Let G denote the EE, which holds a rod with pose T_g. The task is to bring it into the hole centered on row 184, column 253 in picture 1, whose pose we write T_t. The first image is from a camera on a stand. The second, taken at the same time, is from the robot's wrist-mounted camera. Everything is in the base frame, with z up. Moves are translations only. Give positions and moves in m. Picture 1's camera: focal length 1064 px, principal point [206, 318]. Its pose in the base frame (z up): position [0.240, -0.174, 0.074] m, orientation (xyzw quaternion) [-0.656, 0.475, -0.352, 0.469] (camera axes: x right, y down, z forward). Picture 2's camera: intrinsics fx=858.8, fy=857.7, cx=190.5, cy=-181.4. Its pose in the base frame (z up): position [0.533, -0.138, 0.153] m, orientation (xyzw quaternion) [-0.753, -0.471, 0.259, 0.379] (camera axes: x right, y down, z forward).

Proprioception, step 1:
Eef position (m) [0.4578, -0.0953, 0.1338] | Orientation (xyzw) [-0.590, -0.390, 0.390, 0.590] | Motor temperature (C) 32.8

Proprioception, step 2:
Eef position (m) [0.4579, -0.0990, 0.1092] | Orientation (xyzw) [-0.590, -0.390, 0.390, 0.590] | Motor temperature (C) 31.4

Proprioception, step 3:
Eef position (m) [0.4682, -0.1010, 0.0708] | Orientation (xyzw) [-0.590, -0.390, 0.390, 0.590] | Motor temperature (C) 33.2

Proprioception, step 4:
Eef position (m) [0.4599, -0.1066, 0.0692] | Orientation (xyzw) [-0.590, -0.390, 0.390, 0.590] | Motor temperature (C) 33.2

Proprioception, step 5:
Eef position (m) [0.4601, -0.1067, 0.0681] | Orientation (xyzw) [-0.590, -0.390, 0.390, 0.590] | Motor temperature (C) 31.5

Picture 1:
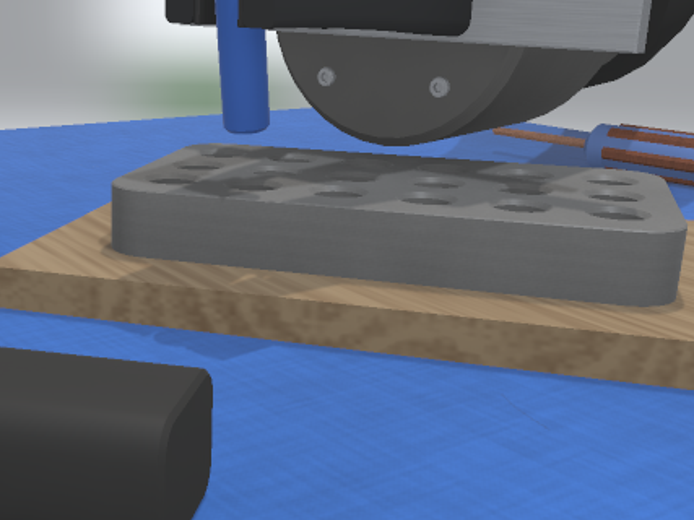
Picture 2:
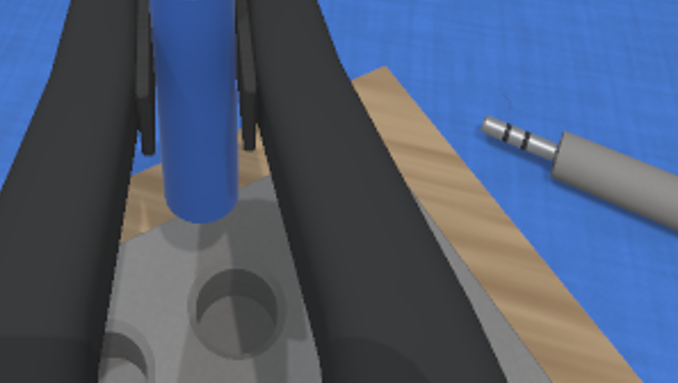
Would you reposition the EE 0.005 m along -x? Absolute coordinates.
[0.4551, -0.1067, 0.0681]
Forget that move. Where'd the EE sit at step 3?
[0.4682, -0.1010, 0.0708]
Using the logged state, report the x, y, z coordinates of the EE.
[0.4601, -0.1067, 0.0681]
